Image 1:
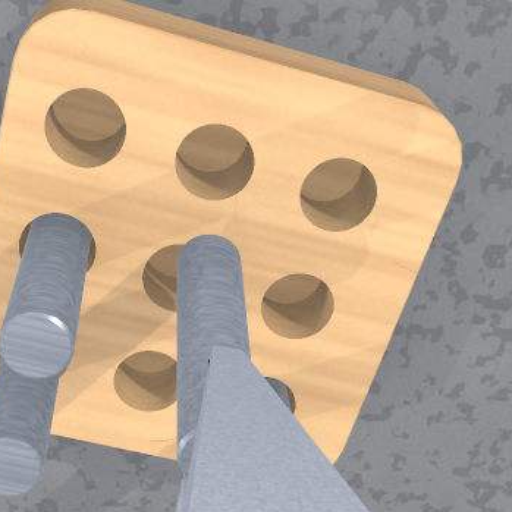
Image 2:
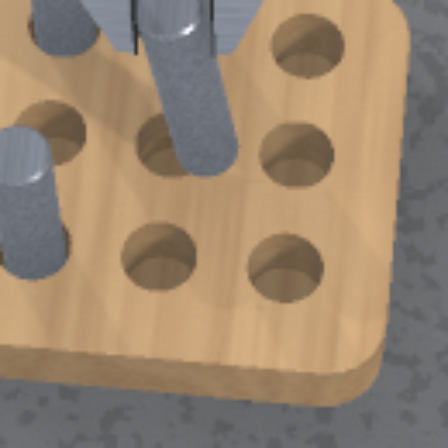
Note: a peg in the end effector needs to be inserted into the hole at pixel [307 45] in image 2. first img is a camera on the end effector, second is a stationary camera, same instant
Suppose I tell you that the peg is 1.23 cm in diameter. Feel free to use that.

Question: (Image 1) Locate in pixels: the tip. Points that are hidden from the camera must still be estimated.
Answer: (209, 261)
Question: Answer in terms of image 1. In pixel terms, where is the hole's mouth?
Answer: (85, 128)
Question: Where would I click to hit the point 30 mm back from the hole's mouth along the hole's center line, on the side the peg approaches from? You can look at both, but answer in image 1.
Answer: (73, 184)
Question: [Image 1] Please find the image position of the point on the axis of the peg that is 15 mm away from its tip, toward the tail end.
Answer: (211, 303)
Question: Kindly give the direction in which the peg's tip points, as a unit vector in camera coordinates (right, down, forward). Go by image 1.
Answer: [-0.02, -0.58, 0.81]
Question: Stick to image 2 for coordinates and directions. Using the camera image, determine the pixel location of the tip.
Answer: (208, 150)
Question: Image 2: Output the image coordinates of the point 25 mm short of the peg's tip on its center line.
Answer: (191, 90)
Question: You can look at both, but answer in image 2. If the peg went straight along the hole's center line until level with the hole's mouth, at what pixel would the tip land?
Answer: (208, 163)
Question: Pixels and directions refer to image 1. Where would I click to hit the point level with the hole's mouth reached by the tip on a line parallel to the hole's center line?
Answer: (207, 249)
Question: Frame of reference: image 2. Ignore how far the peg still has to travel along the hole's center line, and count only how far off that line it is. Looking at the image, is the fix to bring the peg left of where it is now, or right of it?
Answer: The fix is to bring it right.
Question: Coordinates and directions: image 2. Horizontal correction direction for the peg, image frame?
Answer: right
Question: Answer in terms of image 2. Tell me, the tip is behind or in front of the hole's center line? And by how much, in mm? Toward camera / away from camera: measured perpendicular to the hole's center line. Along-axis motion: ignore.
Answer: 27 mm in front
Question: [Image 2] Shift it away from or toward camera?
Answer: Away
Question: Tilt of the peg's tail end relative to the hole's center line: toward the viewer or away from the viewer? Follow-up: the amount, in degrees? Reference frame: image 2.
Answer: 0°
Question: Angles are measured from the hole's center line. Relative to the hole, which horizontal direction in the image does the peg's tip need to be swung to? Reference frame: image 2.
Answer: Left
